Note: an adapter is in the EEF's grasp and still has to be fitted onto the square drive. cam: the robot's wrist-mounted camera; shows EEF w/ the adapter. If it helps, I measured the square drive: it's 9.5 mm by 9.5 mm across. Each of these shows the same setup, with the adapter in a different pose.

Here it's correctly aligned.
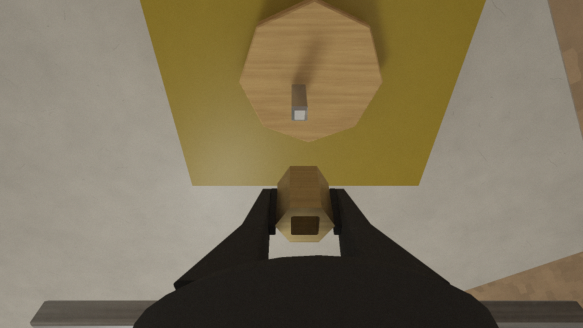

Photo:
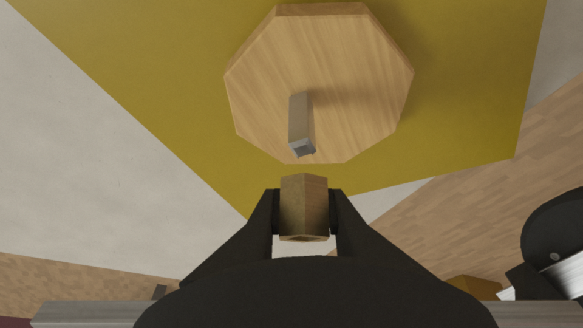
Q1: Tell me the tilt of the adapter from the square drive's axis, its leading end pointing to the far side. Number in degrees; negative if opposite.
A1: -18

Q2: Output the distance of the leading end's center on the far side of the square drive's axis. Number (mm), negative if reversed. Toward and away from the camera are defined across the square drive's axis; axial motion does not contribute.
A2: 6

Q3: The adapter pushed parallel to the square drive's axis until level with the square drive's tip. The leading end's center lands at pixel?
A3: x=302, y=161
